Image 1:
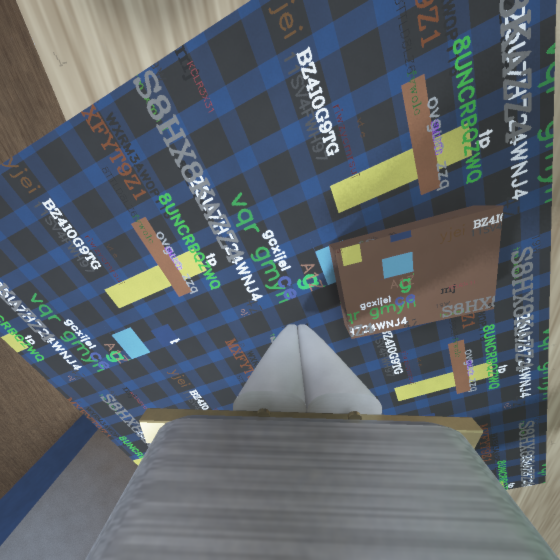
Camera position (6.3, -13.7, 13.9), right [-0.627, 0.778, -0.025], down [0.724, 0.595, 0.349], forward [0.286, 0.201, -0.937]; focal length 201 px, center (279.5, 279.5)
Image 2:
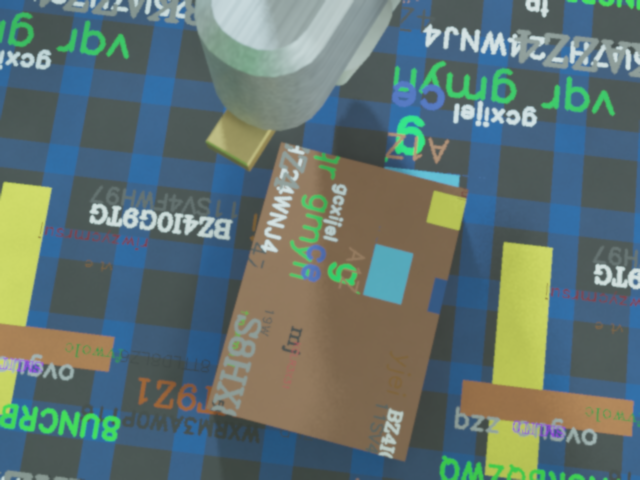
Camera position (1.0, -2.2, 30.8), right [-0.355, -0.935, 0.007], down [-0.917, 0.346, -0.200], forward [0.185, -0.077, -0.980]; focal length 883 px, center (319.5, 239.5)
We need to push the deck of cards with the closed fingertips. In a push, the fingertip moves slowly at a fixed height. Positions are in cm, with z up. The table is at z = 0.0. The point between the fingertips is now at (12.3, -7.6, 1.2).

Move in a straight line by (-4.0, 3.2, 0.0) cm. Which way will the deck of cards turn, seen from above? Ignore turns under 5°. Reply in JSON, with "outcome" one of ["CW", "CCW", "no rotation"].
{"outcome": "CCW"}

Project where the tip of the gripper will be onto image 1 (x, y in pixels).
(367, 316)

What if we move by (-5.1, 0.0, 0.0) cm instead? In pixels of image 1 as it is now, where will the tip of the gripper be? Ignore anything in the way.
(347, 278)

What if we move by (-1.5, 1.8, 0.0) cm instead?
(328, 329)

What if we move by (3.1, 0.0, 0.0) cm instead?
(271, 355)

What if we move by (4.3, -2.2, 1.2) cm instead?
(235, 361)

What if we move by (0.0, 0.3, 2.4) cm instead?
(302, 353)
